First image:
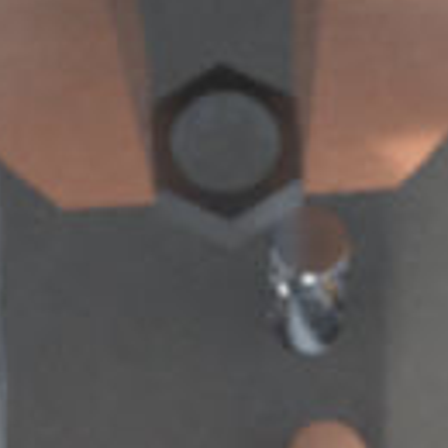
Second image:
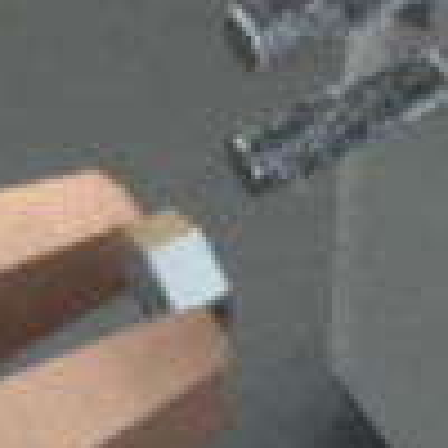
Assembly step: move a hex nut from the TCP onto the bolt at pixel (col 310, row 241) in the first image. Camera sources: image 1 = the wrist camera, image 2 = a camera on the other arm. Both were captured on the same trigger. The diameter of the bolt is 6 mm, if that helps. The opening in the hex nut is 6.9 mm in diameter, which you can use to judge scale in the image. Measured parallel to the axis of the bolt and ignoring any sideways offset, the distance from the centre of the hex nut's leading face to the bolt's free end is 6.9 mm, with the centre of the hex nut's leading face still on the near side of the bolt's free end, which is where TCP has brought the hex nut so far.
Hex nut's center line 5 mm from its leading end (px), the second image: [150, 291]
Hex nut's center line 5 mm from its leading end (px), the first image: [225, 142]
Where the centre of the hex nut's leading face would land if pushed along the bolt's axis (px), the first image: [230, 208]
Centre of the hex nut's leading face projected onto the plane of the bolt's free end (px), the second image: [275, 232]
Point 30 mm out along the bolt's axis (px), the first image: [320, 55]
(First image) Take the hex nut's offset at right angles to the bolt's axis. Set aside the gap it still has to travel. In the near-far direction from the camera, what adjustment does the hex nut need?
Move it nearer the camera.
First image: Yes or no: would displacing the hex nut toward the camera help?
Yes
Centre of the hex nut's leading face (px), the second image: [203, 266]
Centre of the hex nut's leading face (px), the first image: [227, 171]
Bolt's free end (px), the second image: [241, 166]
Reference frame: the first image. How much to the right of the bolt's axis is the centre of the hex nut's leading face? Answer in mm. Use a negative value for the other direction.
-5.7
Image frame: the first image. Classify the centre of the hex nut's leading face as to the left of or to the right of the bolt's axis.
Left
